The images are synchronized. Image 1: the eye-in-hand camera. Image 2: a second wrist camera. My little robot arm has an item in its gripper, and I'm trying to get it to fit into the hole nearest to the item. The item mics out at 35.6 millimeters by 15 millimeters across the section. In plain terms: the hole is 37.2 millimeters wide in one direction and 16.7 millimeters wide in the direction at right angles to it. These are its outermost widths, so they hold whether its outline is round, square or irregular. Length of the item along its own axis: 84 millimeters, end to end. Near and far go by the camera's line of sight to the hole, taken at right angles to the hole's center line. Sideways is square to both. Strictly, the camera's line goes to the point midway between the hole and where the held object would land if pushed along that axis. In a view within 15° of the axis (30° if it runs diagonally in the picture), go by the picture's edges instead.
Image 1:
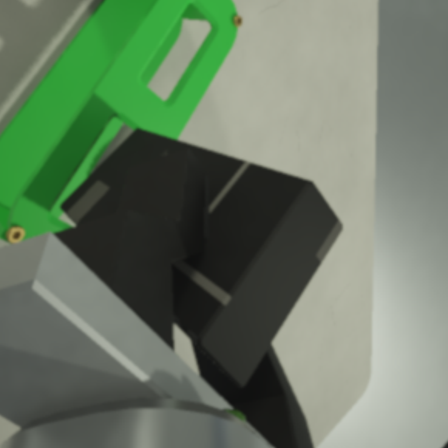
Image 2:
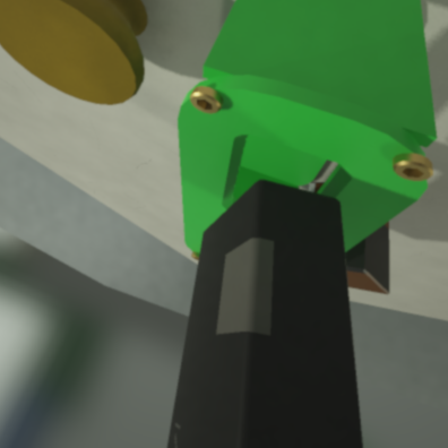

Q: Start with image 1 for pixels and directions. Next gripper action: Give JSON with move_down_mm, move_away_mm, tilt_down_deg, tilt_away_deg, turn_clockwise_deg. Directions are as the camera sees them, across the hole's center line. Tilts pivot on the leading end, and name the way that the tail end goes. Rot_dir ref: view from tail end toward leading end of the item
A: {"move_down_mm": 0.5, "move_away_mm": -1.5, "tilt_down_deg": 0, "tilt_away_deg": 11, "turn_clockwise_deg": -13}
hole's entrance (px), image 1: [102, 174]
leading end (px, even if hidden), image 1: [113, 179]
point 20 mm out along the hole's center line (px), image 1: [133, 193]
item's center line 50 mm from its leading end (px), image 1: [188, 224]
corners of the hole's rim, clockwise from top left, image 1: [116, 115], [147, 139], [87, 234], [50, 215]
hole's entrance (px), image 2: [274, 193]
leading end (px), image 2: [261, 217]
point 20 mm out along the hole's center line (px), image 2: [247, 312]
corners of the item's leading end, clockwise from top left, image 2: [205, 230], [260, 178], [338, 198], [261, 243]
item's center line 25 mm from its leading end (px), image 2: [249, 401]
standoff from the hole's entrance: 5 mm
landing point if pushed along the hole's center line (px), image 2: [267, 192]
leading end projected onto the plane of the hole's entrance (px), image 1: [105, 175]
